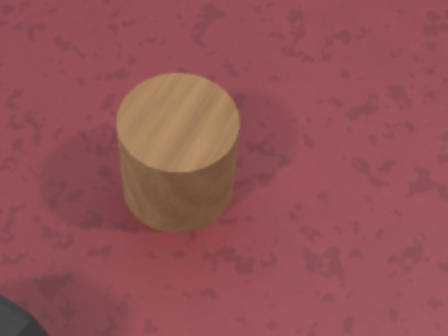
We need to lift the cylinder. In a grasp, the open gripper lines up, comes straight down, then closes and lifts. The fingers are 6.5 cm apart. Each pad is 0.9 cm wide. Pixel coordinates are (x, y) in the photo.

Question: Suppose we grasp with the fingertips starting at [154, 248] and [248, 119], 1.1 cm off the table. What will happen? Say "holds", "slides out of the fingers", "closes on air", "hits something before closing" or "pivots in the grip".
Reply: holds
